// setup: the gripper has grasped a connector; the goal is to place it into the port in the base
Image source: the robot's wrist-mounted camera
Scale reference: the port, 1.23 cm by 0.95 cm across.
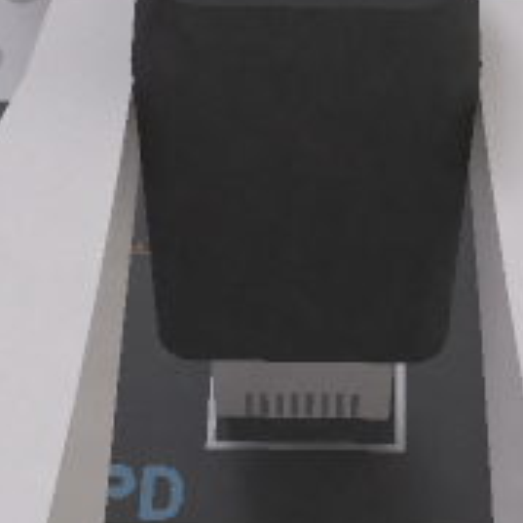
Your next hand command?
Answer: Swing the connector's top 4° farther from the camera, pivoting on its tip. Then slide it straight in.
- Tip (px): (302, 374)
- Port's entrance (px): (306, 395)
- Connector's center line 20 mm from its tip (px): (304, 223)
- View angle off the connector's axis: 26°
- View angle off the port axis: 30°
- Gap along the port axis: 3 mm
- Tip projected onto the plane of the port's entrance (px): (303, 394)
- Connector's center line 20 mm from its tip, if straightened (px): (293, 204)
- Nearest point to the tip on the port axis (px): (305, 374)
